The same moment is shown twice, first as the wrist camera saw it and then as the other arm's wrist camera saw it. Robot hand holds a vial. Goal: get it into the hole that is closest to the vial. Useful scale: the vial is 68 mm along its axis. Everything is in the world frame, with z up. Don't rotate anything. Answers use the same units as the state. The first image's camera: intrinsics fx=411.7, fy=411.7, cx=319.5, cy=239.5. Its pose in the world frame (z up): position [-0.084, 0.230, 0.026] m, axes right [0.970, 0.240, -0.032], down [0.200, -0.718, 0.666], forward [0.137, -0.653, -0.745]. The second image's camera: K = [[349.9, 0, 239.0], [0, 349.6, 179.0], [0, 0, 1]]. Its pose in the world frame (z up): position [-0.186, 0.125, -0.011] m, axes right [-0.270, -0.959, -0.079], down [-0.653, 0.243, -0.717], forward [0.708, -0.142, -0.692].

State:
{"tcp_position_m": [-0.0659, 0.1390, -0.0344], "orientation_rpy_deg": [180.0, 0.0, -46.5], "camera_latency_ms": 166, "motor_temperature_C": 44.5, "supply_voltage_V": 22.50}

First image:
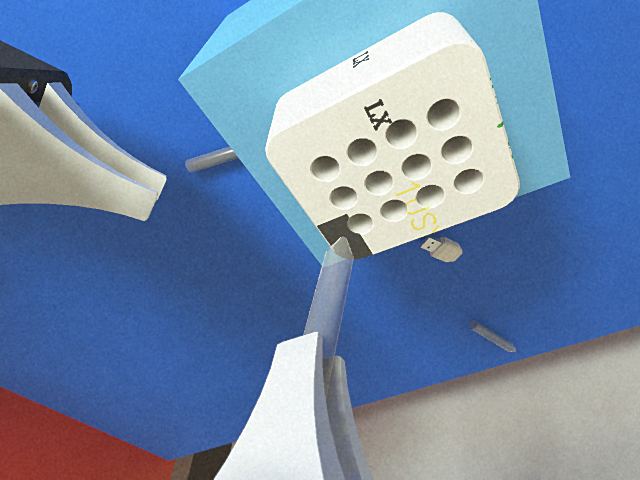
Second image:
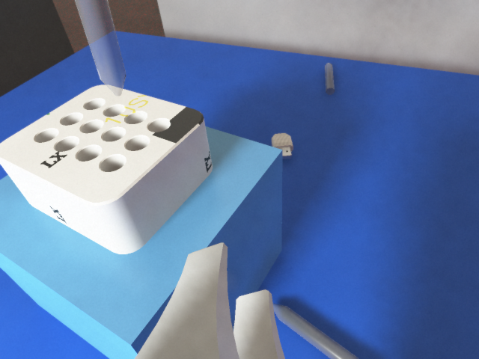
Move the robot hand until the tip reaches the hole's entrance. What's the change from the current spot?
[0.0005, -0.0004, -0.0238]
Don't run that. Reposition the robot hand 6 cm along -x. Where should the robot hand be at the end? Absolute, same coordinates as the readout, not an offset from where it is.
[-0.1259, 0.1390, -0.0344]
